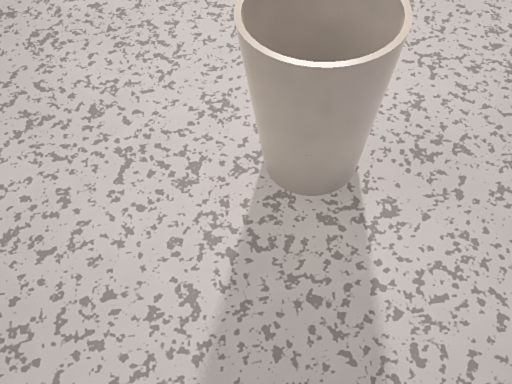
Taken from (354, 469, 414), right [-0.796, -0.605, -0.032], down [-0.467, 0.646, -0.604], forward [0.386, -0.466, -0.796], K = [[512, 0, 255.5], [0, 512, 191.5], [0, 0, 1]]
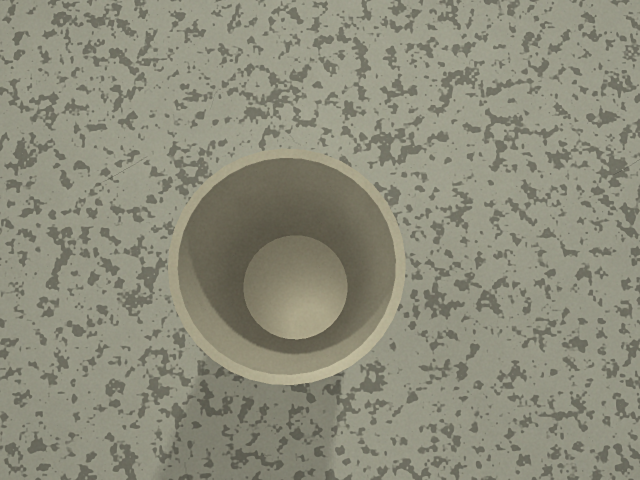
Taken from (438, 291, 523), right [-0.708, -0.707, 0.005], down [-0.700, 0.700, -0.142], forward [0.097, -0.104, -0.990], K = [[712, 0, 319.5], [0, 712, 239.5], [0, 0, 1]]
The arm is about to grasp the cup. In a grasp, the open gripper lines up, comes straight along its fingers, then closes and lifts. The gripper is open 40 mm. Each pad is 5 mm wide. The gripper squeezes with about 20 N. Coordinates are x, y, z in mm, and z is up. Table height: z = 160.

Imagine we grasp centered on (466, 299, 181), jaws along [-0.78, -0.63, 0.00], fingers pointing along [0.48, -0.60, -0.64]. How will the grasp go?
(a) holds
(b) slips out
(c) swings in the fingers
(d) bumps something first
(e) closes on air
d
